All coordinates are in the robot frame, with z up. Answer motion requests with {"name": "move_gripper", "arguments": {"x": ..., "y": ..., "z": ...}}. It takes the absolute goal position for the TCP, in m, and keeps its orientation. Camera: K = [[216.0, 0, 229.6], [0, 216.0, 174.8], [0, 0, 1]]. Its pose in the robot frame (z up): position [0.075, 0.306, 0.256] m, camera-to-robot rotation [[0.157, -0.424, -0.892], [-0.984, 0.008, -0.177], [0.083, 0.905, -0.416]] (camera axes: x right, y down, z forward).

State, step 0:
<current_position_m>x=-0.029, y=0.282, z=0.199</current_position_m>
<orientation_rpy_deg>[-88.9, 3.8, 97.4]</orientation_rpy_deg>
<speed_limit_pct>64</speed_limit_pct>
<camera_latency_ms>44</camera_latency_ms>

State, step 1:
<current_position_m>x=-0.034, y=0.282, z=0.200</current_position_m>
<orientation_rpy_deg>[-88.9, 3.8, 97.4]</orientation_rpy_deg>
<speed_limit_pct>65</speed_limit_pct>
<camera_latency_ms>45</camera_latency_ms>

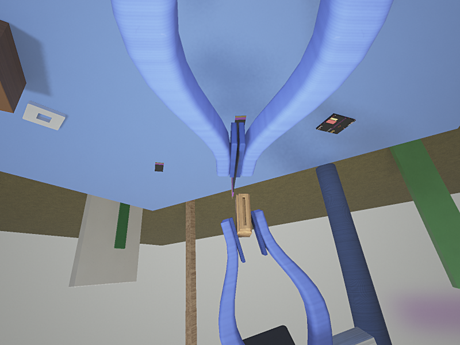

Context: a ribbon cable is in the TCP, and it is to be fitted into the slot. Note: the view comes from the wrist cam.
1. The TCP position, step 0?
x=-0.029, y=0.282, z=0.199
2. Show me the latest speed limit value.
65%
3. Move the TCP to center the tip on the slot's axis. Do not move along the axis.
{"name": "move_gripper", "arguments": {"x": -0.033, "y": 0.273, "z": 0.212}}
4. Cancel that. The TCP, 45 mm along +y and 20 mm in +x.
{"name": "move_gripper", "arguments": {"x": -0.014, "y": 0.327, "z": 0.200}}
